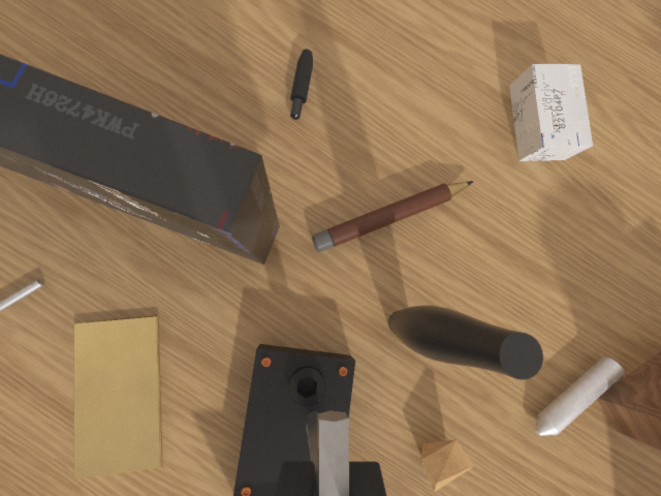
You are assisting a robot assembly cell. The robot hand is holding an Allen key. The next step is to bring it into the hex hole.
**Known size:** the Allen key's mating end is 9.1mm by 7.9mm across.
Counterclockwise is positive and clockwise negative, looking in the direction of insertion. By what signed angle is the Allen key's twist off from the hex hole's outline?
+8°
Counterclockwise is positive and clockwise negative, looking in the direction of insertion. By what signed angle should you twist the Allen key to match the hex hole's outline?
-8°
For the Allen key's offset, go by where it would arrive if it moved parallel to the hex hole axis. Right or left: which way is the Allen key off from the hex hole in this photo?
It's off to the right.
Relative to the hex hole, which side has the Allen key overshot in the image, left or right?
Right
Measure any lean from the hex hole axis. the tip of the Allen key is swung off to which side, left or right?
left
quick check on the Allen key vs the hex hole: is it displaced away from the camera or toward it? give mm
away from the camera, 13.6 mm
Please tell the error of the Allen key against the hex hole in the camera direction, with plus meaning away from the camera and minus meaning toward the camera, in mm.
+13.6 mm
